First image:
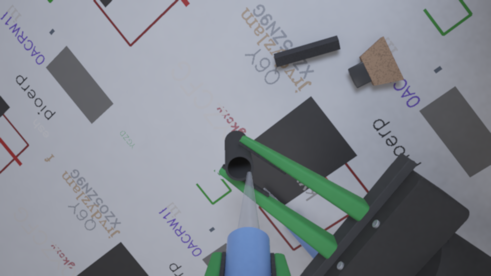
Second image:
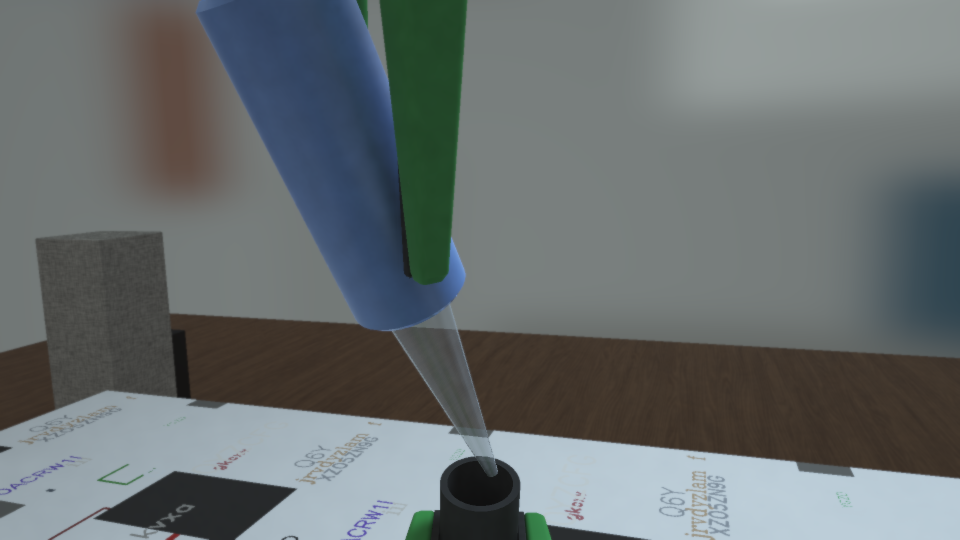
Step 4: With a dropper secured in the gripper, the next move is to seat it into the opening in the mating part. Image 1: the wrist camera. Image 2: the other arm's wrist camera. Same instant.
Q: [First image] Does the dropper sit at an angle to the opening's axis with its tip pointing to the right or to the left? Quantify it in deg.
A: 7° right
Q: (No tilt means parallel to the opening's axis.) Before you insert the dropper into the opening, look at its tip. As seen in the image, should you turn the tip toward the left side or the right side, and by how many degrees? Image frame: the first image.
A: The left side, 7 degrees
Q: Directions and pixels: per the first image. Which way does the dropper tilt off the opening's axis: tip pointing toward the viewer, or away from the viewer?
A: Toward
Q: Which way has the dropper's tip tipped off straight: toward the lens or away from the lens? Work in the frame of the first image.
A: Toward the lens, by 20°.
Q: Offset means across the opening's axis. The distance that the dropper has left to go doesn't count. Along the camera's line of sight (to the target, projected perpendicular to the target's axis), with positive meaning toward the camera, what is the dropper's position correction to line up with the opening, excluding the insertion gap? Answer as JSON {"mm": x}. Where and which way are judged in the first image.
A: {"mm": 1.4}
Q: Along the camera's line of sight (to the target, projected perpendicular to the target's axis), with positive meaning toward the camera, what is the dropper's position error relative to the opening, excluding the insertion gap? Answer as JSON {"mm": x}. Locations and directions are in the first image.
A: {"mm": -1.4}
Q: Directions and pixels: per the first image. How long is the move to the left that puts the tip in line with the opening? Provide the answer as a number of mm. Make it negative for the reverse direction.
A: 5.1
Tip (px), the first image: (249, 173)
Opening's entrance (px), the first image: (239, 167)
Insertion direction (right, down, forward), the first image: [-0.06, -0.30, 0.95]
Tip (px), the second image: (492, 472)
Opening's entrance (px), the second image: (480, 482)
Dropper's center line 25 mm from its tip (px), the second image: (449, 379)
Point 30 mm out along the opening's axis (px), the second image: (483, 357)
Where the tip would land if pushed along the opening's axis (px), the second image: (491, 498)
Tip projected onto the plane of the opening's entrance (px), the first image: (248, 168)
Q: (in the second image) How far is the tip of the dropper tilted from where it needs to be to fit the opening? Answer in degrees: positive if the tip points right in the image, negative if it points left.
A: +19°
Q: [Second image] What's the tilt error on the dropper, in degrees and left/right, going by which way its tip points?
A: 19° right
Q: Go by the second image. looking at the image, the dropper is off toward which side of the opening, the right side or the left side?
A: the right side
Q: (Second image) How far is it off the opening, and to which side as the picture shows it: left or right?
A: 2.4 mm to the right
